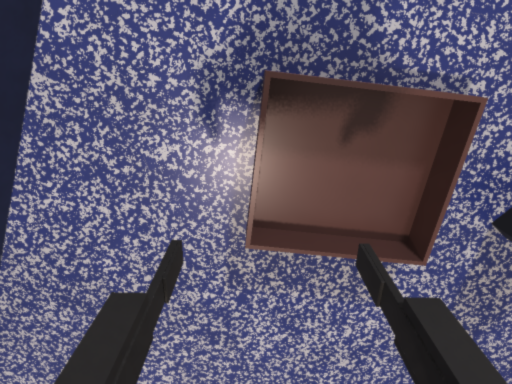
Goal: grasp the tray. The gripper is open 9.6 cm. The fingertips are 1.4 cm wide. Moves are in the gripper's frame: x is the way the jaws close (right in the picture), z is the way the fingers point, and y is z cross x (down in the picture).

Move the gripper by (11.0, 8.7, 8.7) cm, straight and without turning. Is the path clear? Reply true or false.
true

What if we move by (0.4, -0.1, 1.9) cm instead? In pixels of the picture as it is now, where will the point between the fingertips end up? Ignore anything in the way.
(274, 233)

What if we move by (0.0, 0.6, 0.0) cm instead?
(269, 261)

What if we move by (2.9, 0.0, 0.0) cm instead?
(322, 253)

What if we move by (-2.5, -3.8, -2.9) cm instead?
(217, 212)

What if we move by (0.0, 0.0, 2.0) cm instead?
(268, 234)

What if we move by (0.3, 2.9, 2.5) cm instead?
(271, 269)

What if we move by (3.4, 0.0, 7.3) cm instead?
(310, 200)

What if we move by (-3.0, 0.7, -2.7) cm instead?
(209, 296)
